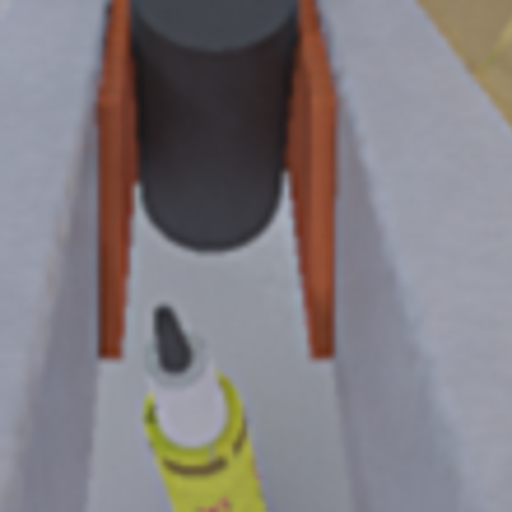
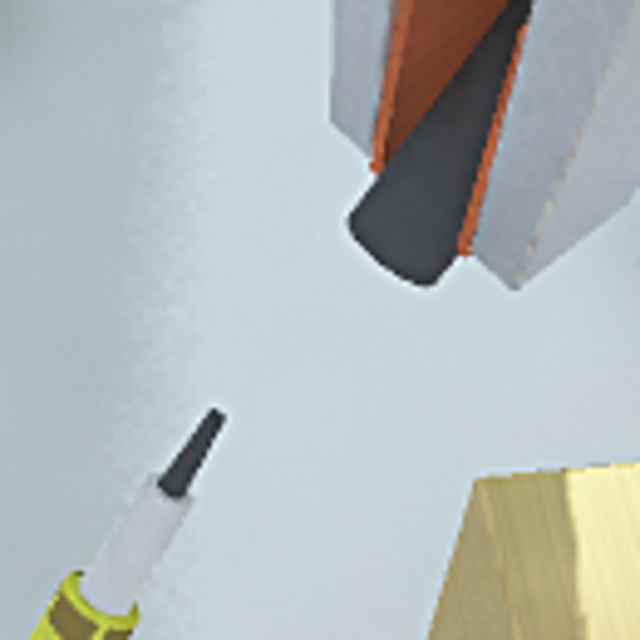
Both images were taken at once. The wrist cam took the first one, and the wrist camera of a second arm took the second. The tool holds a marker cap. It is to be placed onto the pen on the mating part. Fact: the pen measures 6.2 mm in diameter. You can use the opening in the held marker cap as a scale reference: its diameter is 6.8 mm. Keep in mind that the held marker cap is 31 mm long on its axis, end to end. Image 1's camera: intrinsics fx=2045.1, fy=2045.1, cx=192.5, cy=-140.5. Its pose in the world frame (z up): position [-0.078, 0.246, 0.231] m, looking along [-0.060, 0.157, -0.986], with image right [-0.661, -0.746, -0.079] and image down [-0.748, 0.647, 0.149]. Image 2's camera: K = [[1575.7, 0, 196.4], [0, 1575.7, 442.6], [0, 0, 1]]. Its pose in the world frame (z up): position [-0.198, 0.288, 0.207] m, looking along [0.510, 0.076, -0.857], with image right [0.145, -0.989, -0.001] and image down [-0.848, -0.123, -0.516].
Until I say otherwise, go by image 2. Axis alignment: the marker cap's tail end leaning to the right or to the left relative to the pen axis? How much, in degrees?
Right, 5 degrees
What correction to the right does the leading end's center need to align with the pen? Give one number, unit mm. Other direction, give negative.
-5.7
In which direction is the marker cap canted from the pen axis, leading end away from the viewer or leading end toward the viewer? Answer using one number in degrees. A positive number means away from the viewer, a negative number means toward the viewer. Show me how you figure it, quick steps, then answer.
If it were straight, the marker cap would be seen about 75° from end-on
It's seen about 73° from end-on
Its tail end leans 75 - 73 = 2° toward the viewer, so its leading end points away from the viewer
Answer: 2
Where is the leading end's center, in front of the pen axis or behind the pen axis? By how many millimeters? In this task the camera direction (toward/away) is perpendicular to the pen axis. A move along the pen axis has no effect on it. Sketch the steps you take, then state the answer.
Image 2: leading end at [390, 252], pen at [218, 414]
Image 1: leading end at [211, 187], pen at [163, 315]
Let g be the gap along the axis, d the offset away from image 2's camera, and s the offset to the right in image 2
s ≈ 5.7 mm
In image 2 it looks 21.3 mm out along the axis: 0.92 g + 0.39 d - 0.01 s = 21.3
In image 1 it looks 7.6 mm out along the axis: 0.36 g + 0.93 d + 0.1 s = 7.6
Solving: g = 23.9 mm, d = -1.7 mm
Answer: In front, 1.7 mm
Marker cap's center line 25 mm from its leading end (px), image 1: [214, 21]
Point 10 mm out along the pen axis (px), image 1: [150, 269]
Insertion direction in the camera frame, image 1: [0.09, 0.54, 0.83]
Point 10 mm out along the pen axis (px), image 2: [267, 334]
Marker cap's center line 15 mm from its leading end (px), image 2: [490, 123]
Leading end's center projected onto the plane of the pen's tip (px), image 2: [261, 450]
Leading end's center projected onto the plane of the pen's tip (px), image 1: [236, 307]
